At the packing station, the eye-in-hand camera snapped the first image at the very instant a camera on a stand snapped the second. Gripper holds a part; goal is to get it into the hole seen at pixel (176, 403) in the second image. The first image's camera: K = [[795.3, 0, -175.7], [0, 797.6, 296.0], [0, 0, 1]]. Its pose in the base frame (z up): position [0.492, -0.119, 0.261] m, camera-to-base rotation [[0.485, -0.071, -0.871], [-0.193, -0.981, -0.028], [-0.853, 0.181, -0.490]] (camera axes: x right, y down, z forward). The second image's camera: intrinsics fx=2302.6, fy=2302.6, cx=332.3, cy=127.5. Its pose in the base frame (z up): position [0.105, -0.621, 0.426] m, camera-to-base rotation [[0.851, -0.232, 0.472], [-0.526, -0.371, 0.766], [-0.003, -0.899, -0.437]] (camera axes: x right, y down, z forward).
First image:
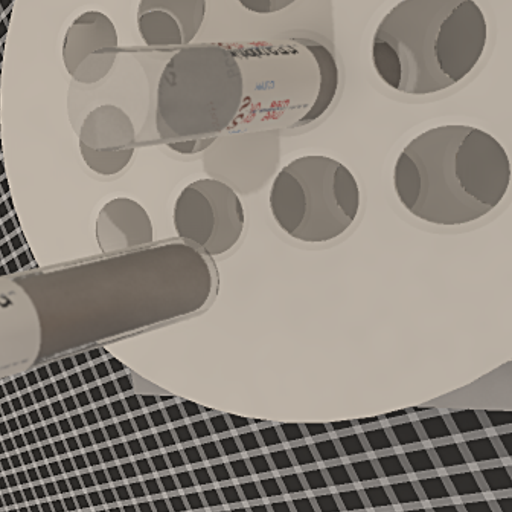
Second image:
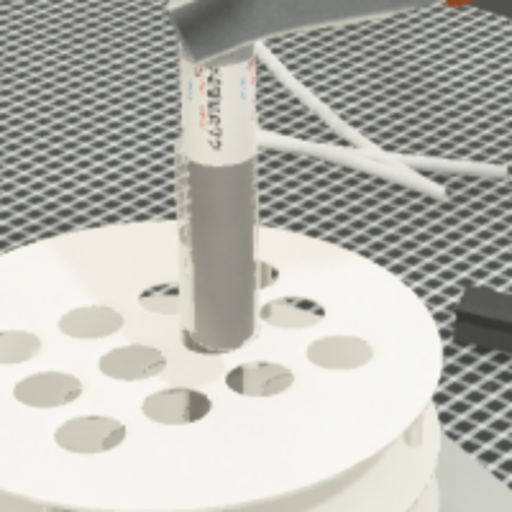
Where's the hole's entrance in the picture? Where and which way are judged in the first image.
(205, 217)

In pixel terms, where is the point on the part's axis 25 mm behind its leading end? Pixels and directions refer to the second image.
(223, 255)

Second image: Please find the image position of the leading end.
(225, 333)

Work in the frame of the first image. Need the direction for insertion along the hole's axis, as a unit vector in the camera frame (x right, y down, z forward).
[0.85, -0.18, 0.49]

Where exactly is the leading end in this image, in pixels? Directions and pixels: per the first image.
(183, 277)

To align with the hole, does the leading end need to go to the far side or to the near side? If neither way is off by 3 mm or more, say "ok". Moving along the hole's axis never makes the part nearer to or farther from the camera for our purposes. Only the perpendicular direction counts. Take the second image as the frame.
far side

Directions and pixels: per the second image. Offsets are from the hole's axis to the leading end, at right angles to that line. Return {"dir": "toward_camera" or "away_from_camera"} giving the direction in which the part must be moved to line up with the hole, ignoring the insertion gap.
{"dir": "away_from_camera"}

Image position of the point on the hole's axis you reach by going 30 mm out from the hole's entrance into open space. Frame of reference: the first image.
(129, 234)

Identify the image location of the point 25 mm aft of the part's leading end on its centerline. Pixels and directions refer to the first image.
(112, 296)

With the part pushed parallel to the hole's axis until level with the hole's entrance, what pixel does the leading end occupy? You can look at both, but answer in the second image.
(227, 413)

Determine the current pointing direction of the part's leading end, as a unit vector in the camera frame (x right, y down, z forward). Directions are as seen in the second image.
[0.00, 0.90, 0.44]

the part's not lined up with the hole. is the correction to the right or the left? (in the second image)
to the left

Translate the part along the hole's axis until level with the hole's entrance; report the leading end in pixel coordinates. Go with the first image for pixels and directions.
(248, 259)

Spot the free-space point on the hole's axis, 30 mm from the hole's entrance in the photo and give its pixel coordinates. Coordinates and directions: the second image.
(173, 312)
